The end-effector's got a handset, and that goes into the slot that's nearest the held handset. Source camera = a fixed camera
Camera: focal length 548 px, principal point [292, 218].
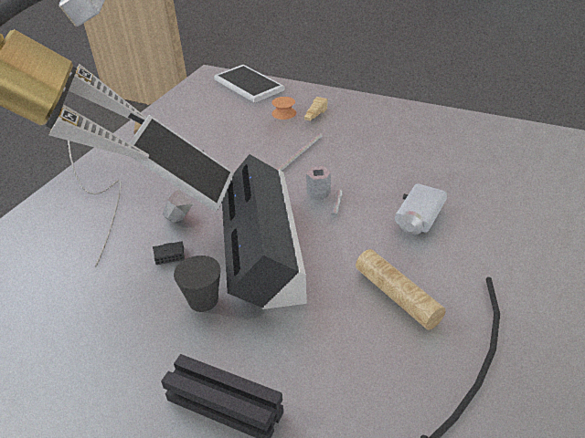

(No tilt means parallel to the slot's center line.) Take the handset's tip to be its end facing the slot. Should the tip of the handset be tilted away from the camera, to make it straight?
Yes
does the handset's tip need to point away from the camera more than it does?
yes
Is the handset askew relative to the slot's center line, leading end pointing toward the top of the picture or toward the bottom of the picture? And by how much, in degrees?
6° down
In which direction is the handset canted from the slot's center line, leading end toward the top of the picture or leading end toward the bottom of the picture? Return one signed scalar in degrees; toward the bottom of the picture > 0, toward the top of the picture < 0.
6
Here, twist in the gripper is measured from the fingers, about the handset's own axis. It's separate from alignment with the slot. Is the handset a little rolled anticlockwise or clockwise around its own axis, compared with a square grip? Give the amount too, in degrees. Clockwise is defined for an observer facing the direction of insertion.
14° clockwise
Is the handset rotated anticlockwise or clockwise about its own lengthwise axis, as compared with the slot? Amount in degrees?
14° clockwise
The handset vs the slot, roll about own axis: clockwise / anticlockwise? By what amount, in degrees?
14° clockwise
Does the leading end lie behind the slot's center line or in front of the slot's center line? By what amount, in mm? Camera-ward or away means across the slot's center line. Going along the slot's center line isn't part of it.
Unclear from this view: probably between 4 mm in front and 9 mm behind. A closer look or another angle would help.
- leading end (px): [225, 191]
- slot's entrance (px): [231, 200]
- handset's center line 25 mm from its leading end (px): [207, 179]
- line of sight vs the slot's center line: 68°
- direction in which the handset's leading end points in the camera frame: [0.79, 0.54, 0.30]
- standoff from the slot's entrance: 9 mm
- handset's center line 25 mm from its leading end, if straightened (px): [206, 182]
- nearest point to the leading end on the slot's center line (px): [224, 197]
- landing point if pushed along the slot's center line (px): [231, 195]
